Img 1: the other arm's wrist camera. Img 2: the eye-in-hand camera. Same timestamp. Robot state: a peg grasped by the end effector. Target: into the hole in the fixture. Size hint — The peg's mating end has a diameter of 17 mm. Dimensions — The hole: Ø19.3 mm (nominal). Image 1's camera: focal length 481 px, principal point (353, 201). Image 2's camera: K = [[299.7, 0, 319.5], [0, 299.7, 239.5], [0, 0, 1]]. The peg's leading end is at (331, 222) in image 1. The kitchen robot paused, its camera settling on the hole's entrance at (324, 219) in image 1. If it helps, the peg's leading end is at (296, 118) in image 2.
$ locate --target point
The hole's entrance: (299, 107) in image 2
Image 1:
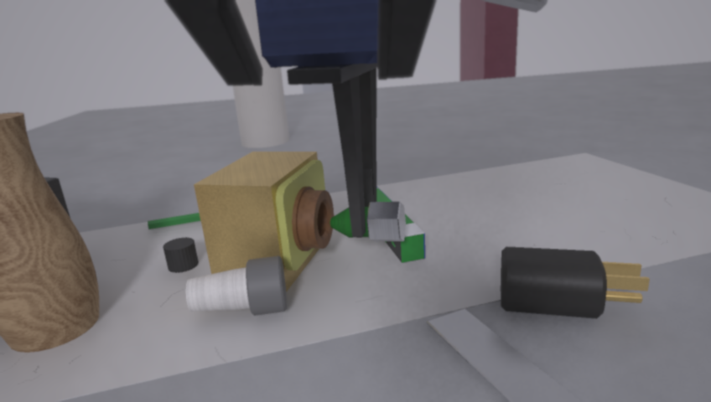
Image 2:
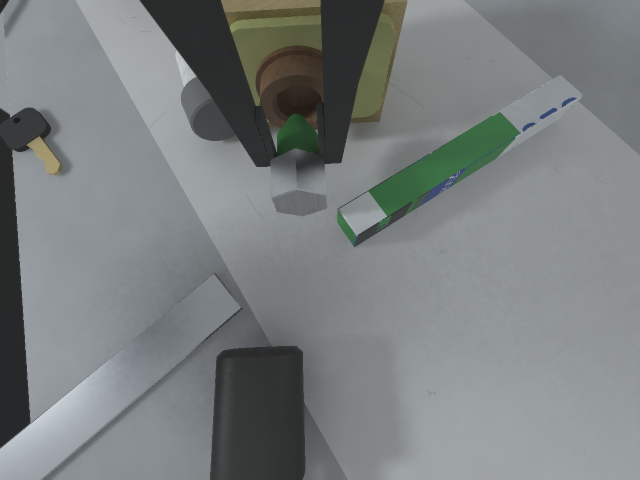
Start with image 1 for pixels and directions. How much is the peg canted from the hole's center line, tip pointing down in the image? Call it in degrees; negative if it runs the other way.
3
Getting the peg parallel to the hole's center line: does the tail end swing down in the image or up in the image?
Down
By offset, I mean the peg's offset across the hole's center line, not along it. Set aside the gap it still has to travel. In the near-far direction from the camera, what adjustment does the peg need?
Move it farther from the camera.
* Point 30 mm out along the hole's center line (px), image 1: (375, 221)
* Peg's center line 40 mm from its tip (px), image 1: (401, 221)
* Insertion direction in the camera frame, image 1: [-0.96, -0.03, 0.28]
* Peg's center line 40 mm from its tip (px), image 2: (300, 203)
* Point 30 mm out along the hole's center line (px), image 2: (300, 170)
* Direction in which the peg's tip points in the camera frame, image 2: [-0.06, -0.94, 0.33]
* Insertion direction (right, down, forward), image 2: [-0.03, -0.96, 0.29]
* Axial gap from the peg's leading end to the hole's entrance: 0.0047 m
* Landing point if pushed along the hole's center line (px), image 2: (296, 109)
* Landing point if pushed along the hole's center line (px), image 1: (323, 222)
